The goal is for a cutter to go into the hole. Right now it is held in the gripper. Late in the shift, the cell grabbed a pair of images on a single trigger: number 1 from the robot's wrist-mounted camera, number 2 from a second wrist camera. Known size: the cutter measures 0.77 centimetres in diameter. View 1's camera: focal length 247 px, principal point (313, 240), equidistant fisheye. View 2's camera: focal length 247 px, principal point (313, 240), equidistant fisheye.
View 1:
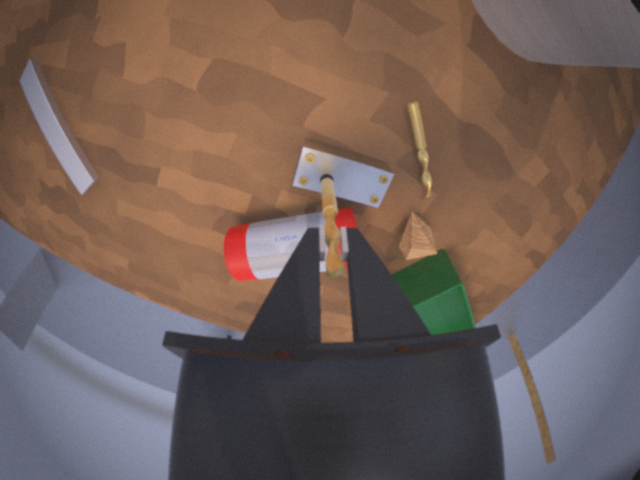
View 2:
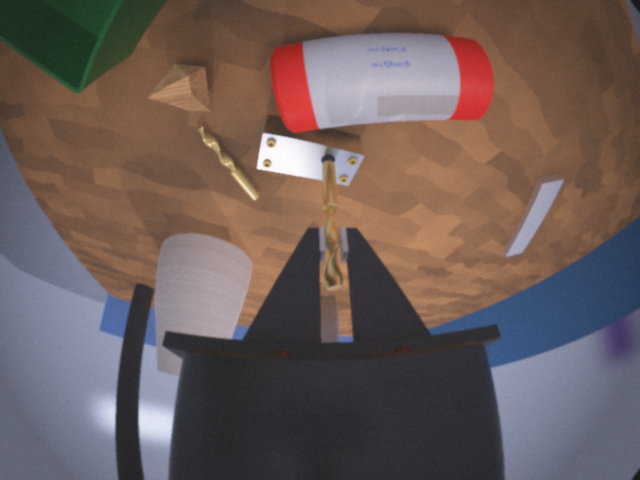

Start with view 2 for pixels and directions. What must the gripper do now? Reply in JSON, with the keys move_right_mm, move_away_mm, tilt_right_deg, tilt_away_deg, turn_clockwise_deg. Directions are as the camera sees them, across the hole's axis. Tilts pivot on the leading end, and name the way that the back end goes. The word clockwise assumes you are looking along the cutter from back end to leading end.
{"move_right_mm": 0.0, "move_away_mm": 0.0, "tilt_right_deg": 0, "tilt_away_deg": 0, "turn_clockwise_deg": 0}
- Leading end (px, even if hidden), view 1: (327, 183)
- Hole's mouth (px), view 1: (326, 180)
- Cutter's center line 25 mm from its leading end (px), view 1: (329, 204)
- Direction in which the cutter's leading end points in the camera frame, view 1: [0.00, -0.63, 0.77]
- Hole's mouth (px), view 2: (328, 160)
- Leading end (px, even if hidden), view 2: (328, 164)
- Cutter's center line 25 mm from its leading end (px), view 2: (330, 196)
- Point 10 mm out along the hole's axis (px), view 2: (328, 171)
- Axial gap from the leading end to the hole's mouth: 5 mm
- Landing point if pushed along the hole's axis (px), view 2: (328, 160)
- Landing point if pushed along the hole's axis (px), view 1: (326, 180)
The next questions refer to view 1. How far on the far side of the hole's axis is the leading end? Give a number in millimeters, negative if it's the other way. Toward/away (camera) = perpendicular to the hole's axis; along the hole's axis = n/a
0
